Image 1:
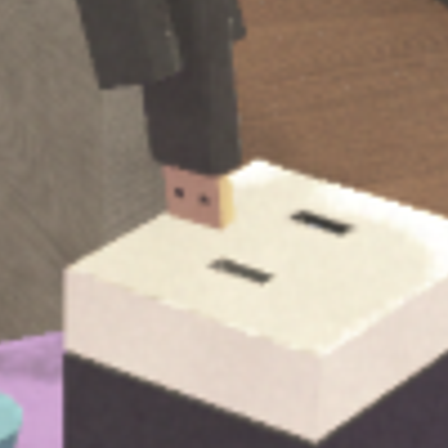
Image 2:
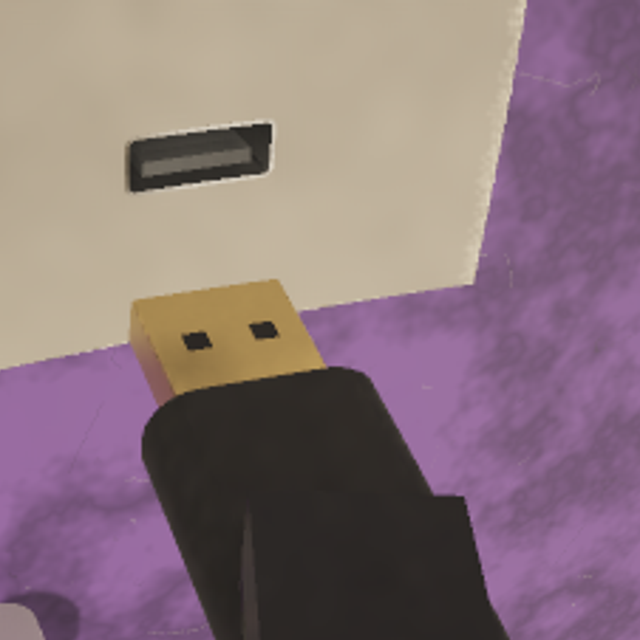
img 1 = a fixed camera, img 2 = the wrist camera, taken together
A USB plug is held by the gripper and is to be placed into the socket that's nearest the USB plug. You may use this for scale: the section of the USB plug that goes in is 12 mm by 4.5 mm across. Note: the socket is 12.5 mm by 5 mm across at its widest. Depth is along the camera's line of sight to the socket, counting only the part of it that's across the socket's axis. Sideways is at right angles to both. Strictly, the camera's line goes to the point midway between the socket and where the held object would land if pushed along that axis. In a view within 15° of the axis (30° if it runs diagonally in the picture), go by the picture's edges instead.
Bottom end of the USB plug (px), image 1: (202, 218)
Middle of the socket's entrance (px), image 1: (241, 271)
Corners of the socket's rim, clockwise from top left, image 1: (205, 266), (221, 257), (276, 276), (261, 285)
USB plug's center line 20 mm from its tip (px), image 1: (191, 119)
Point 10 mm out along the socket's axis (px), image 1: (243, 221)
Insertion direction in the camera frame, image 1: [-0.01, 0.83, 0.56]
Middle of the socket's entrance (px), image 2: (201, 156)
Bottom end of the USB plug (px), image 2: (203, 307)
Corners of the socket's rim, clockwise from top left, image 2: (129, 141), (272, 121), (268, 172), (129, 193)
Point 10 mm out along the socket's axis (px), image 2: (249, 213)
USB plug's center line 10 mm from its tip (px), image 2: (247, 396)
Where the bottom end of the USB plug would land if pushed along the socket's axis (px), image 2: (150, 234)
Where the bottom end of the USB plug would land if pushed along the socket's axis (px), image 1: (200, 278)

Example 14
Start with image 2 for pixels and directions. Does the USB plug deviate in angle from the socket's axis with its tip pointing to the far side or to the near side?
Near side

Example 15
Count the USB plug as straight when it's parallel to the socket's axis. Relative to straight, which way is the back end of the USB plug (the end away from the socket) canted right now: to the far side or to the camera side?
Far side

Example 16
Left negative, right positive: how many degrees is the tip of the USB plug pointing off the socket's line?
7°

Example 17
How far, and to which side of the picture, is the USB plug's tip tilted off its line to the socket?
7° to the right

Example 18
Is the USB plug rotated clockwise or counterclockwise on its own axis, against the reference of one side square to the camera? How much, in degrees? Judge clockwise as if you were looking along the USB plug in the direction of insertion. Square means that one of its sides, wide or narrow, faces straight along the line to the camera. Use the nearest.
24 degrees clockwise

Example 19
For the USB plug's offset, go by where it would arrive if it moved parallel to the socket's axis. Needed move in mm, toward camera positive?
3.4 mm

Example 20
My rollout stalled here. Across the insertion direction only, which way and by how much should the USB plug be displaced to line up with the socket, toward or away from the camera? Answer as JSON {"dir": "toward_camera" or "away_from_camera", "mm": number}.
{"dir": "toward_camera", "mm": 3.4}

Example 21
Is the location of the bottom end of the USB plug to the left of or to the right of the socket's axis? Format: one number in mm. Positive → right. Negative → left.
-7.4

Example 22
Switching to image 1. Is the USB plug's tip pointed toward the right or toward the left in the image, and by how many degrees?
Toward the right, 7°

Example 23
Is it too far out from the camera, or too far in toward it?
Too far in toward the camera, 3.2 mm.
